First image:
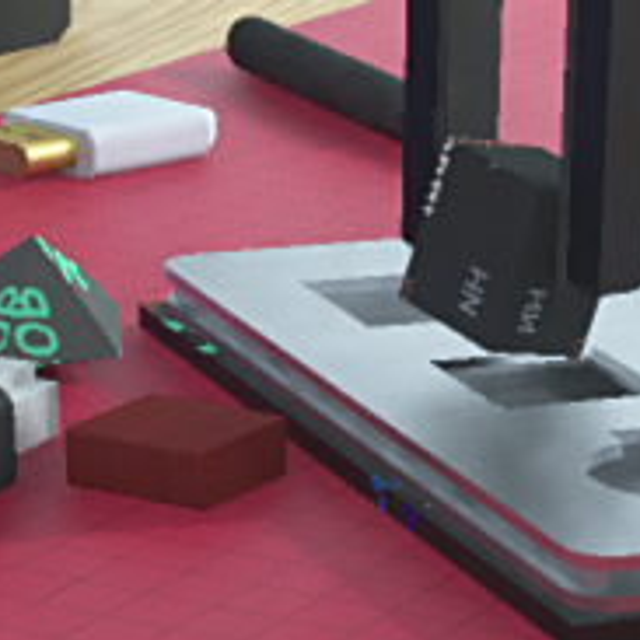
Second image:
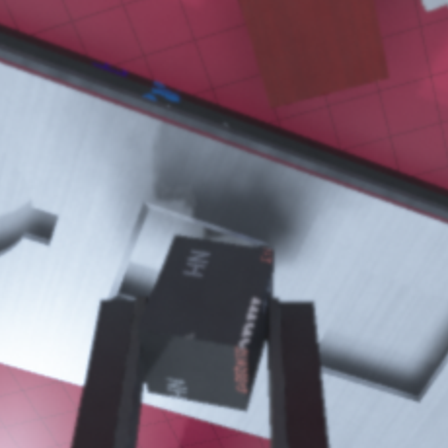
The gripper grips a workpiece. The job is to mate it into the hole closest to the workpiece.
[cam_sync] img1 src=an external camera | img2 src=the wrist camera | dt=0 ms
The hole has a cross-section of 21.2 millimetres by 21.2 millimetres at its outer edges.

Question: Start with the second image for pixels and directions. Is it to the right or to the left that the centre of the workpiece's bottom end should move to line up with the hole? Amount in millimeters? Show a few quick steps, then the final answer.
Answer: Leading end at [225, 276], hole at [185, 273]
Gap along the axis ≈ 5.5 mm
Pushed straight in, it lands at [226, 259]
Its miss has a component of 39.6 px to the right
Scale that way ≈ 5.33 px/mm
Offset = 39.6 / 5.33 = 7.4 mm
=> 7.4 mm left
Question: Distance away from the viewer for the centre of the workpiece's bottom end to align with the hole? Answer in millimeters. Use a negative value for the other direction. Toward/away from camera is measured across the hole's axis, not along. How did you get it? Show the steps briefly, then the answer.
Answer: The second image: leading end at [225, 276], hole at [185, 273]
The first image: leading end at [489, 327], hole at [548, 376]
Let g be the gap along the axis, d the offset away from the second image's camera, and s the offset to the right in the second image
s ≈ 7.4 mm
In the second image it looks -0.4 mm out along the axis: 0.59 g + 0.81 d - 0.03 s = -0.4
In the first image it looks 6.1 mm out along the axis: 0.97 g + 0.17 d + 0.2 s = 6.1
Solving: g = 5.5 mm, d = -4.2 mm
=> 4.2
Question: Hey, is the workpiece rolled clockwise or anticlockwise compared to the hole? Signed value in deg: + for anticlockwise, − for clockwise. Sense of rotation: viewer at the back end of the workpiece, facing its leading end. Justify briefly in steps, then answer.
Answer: Across its leading end, its midline runs from [178, 268] to [273, 284]
Matched to the hole, that would run from [180, 257] to [270, 295]
So it's rolled about 21° anticlockwise
=> 21
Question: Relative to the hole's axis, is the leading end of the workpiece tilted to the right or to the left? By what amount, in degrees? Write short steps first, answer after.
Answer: Leading end at [225, 276]
20 mm back along its center line: [196, 363]
If it were straight, that would be at [221, 348]
The difference has a component of 23.1 px to the left
At about 6.09 px/mm, that's 23.1 / 6.09 = 3.8 mm
Its back end leans asin(3.8 / 20) = 11° that way, so its leading end points to the right
=> 11° right
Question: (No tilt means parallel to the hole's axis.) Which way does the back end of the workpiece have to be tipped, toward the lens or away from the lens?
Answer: Toward the lens
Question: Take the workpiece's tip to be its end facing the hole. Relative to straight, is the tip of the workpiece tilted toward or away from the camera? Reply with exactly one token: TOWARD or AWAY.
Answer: TOWARD
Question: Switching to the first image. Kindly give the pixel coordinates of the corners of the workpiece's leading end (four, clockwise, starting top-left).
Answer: [397, 296], [490, 303], [580, 358], [488, 353]
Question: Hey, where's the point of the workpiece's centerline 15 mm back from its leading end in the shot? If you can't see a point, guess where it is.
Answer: [525, 218]
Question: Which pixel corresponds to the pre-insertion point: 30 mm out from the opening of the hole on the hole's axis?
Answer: [554, 143]
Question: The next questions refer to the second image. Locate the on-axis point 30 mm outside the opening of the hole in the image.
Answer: [172, 382]
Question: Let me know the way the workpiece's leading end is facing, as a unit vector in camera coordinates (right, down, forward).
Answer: [0.22, -0.72, 0.66]
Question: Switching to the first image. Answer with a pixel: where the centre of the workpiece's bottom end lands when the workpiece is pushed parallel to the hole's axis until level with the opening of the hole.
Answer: [488, 369]
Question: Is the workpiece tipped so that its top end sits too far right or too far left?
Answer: right
